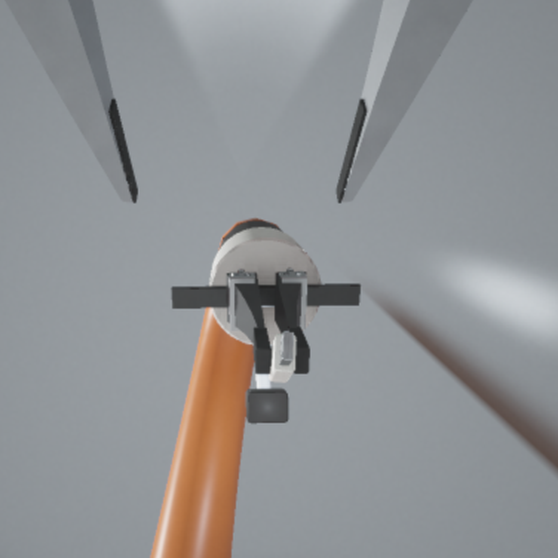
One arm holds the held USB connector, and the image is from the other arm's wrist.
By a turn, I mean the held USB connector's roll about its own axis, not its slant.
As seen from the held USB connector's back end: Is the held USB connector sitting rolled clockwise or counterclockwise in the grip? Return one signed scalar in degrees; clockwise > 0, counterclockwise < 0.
-6

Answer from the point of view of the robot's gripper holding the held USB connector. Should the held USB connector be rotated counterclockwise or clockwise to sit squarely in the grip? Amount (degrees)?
6° clockwise
